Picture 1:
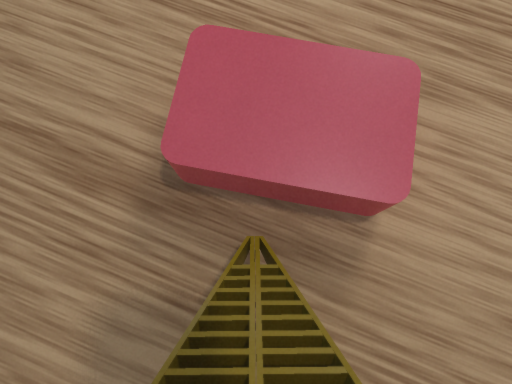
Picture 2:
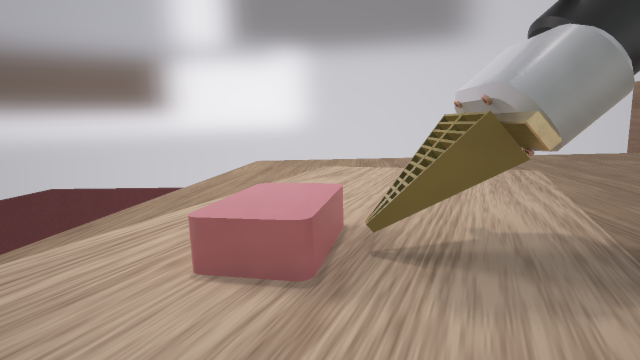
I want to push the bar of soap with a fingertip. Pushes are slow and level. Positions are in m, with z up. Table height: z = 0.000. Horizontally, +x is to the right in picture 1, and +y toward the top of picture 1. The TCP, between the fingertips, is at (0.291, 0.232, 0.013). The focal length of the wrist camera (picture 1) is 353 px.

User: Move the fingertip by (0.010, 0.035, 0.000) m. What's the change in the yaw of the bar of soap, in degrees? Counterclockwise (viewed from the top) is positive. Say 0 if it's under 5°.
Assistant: 0
